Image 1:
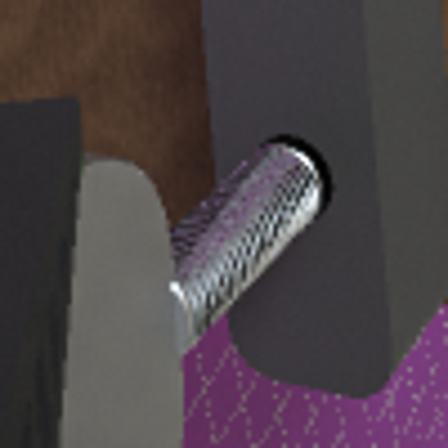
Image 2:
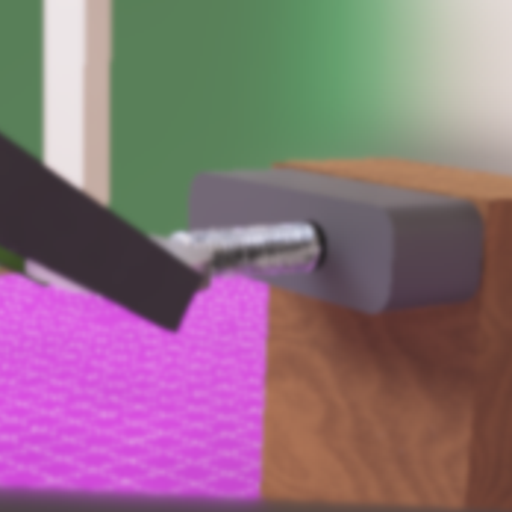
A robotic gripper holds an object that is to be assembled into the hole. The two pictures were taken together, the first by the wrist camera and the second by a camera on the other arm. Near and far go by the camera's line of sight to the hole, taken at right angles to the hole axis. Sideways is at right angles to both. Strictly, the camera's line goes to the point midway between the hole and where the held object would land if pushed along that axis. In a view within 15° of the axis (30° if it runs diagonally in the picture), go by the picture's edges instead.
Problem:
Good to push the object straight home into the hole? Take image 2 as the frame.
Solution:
Yes. It's lined up and straight, so guide it straight in.

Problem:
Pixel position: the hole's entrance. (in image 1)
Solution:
(293, 178)

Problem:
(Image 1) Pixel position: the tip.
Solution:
(286, 183)

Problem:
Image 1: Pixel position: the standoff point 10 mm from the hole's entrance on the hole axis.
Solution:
(256, 214)

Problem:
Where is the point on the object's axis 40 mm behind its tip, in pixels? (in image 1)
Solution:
(110, 353)

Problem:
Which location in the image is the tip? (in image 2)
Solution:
(306, 247)

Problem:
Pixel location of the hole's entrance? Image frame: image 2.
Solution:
(311, 245)

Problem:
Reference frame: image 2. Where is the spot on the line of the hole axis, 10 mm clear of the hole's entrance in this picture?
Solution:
(274, 248)

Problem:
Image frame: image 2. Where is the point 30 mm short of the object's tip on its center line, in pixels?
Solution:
(188, 256)

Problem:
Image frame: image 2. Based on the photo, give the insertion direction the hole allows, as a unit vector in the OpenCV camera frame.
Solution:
[0.81, -0.12, 0.57]

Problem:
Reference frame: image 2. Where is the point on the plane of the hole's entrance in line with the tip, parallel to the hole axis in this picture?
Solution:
(311, 246)

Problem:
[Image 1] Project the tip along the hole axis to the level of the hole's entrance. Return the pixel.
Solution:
(291, 178)
